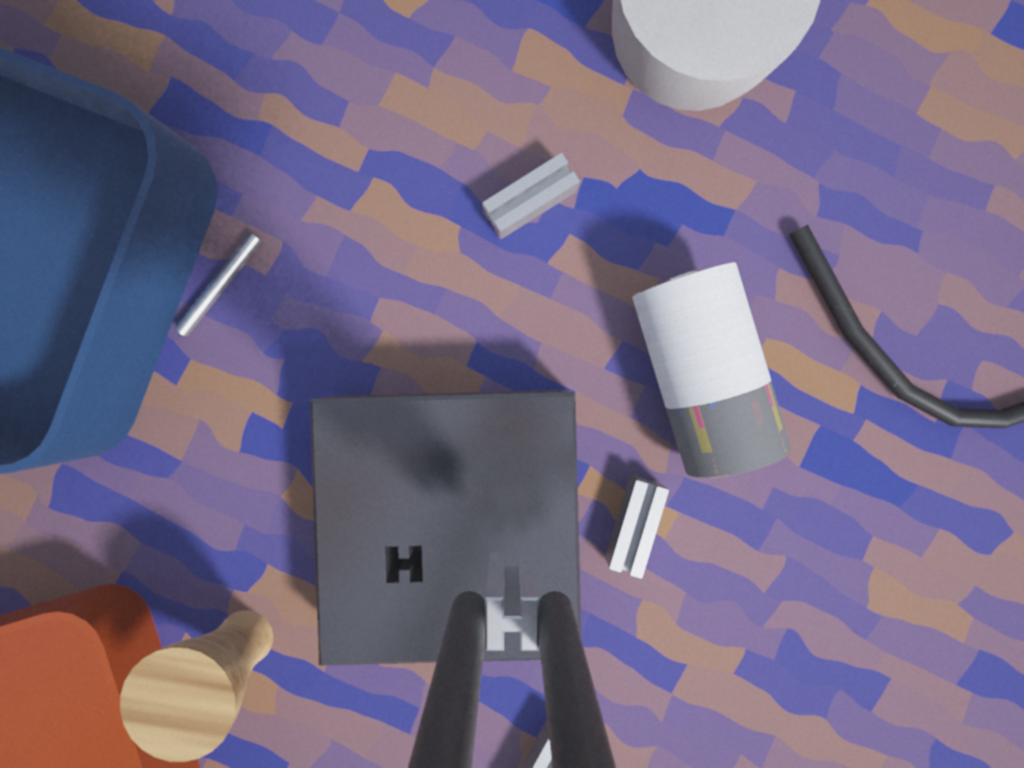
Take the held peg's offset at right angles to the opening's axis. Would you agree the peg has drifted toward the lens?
Yes
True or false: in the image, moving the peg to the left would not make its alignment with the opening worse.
True
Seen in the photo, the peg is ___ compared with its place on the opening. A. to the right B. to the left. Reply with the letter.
A
